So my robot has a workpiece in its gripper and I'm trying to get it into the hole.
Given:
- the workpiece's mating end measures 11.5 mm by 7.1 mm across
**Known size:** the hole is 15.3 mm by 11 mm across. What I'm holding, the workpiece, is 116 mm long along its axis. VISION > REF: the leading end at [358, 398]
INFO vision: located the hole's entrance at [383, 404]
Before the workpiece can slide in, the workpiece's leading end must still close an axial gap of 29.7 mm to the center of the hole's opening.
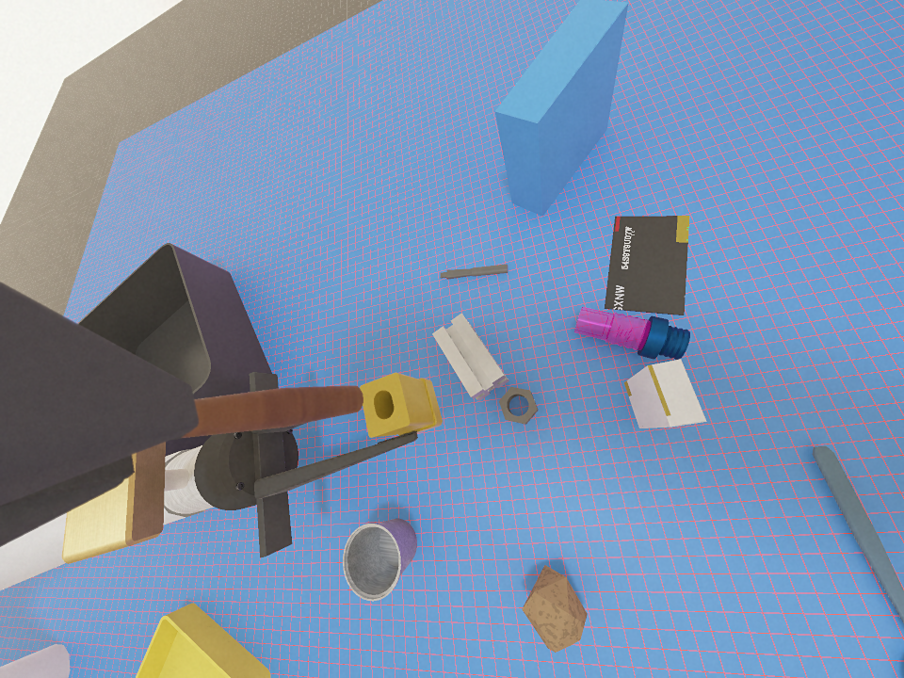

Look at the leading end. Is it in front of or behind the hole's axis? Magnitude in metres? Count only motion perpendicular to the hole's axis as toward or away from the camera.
In front, 0.0039 m

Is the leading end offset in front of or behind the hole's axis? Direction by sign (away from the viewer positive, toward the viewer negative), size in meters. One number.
-0.0039

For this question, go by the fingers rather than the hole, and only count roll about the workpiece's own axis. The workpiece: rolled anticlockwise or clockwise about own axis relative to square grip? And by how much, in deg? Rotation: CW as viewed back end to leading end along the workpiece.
Clockwise, 21.8°

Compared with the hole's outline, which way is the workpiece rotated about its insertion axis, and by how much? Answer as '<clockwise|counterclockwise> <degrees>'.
clockwise 11.1

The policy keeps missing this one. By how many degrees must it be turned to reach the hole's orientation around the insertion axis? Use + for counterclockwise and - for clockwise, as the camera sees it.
11.1°

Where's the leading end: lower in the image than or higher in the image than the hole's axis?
Higher

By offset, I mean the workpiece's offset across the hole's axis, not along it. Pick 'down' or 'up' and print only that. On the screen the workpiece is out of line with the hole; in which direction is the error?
up

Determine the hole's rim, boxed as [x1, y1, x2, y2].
[373, 390, 393, 419]

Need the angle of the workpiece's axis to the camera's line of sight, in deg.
28.4°

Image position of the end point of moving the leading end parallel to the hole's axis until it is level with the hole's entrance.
[390, 401]
